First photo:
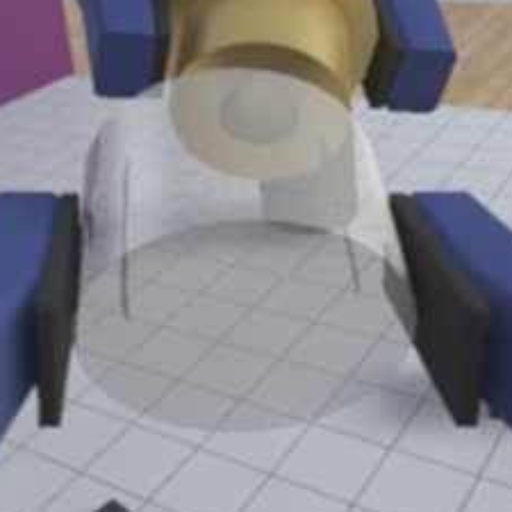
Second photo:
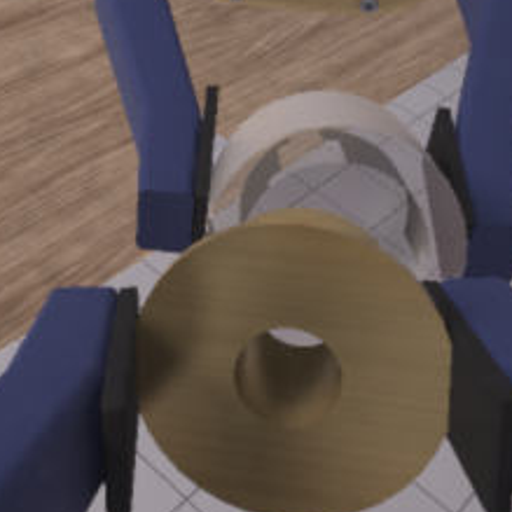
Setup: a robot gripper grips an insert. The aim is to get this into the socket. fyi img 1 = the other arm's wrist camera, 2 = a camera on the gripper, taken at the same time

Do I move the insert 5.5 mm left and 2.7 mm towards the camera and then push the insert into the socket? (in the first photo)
No. Swing the insert's rear end 8 degrees left, pivoting on its leading end. Then make that move, and slide it straight in.
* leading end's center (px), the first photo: (258, 115)
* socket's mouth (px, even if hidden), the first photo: (227, 182)
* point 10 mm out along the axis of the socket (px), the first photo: (222, 132)
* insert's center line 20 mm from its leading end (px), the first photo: (263, 36)
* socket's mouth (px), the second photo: (334, 252)
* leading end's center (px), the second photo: (301, 304)
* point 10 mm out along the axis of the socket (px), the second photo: (341, 278)
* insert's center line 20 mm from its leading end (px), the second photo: (288, 373)
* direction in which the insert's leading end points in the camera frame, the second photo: [0.20, -0.25, 0.95]
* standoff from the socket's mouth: 15.9 mm
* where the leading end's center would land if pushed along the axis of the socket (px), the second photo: (294, 259)
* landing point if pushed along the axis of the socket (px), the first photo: (270, 192)
